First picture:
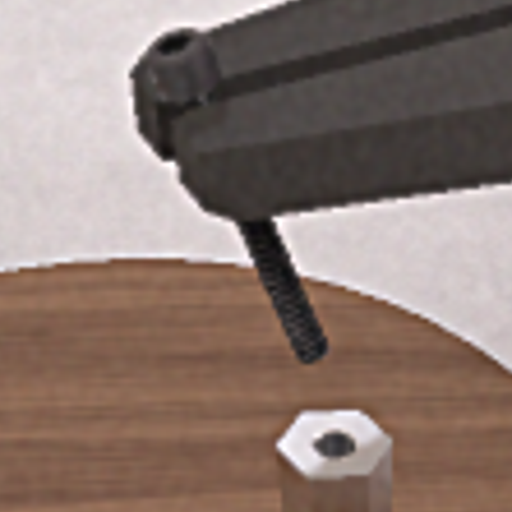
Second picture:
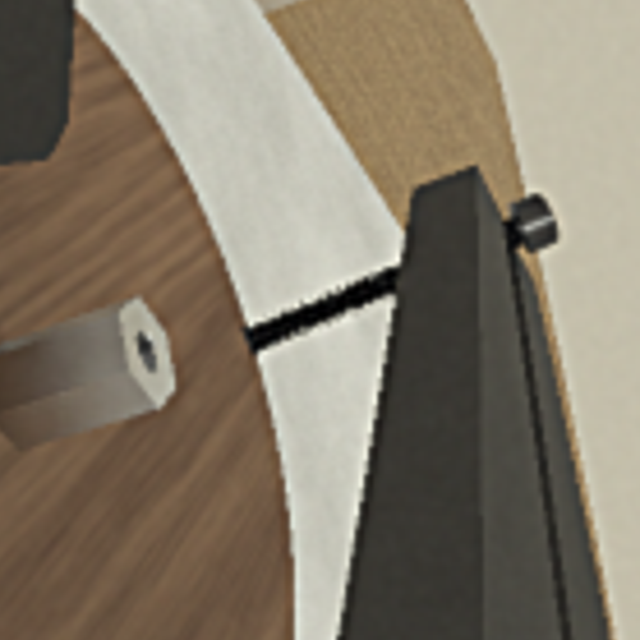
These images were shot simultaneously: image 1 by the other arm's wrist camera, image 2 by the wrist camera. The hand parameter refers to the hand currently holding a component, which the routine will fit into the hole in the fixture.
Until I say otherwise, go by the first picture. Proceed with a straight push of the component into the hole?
Not yet. Tilt the component's back end 18 degrees to the right and 2 degrees further from the camera, pivoting on its leading end. Move the component 1.4 mm to the right and 2.0 mm nearer to the camera. Then guide it straight in.

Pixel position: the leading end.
(313, 353)

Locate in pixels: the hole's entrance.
(335, 443)

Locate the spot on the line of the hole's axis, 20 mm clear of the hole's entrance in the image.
(326, 235)

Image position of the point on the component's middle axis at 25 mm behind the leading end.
(188, 75)

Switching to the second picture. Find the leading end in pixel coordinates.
(246, 341)

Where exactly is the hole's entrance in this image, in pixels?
(148, 351)

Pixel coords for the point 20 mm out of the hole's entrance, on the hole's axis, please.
(370, 279)

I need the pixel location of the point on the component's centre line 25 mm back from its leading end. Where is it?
(524, 227)

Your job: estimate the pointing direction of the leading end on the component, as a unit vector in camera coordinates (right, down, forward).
[-0.92, 0.38, -0.01]

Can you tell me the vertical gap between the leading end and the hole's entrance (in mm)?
7.9 mm

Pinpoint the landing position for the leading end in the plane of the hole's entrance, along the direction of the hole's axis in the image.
(162, 368)

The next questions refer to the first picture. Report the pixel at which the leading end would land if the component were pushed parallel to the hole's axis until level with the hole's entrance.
(317, 429)
